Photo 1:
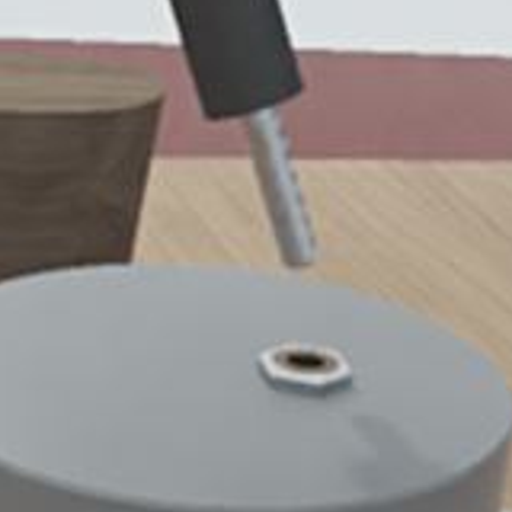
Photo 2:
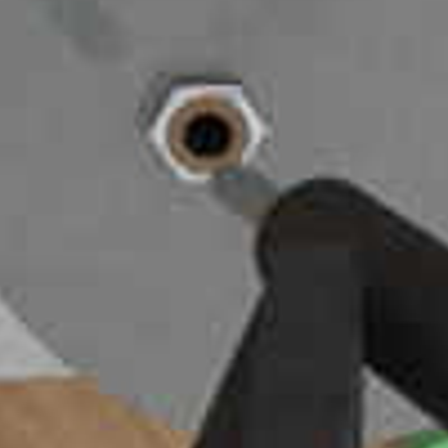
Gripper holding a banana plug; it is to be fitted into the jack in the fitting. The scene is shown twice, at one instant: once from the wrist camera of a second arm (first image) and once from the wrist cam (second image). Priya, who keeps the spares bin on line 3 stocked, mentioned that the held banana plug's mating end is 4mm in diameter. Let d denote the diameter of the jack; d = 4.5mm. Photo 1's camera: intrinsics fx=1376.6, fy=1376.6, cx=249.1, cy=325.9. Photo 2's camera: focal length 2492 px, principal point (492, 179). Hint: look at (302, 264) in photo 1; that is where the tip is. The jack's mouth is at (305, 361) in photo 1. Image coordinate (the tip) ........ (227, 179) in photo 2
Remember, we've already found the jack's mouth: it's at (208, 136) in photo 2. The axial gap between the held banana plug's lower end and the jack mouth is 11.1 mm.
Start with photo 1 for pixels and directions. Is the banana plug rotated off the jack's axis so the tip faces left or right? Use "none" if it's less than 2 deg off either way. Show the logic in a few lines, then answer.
Tip at (302, 264)
20 mm back along its center line: (248, 83)
If it were straight, that would be at (322, 76)
The difference has a component of 72.8 px left
At about 9.89 px/mm, that's 72.8 / 9.89 = 7.4 mm
Its back end leans asin(7.4 / 20) = 22° that way, so its tip points right
So: right
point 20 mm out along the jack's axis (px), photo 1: (325, 183)
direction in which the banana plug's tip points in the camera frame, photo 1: [0.29, 0.90, 0.33]
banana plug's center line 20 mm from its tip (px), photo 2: (328, 250)
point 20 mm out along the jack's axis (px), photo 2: (214, 230)
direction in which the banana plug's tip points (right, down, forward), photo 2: [-0.48, -0.28, 0.83]
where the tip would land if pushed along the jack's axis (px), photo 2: (223, 129)
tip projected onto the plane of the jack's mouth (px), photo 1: (292, 360)
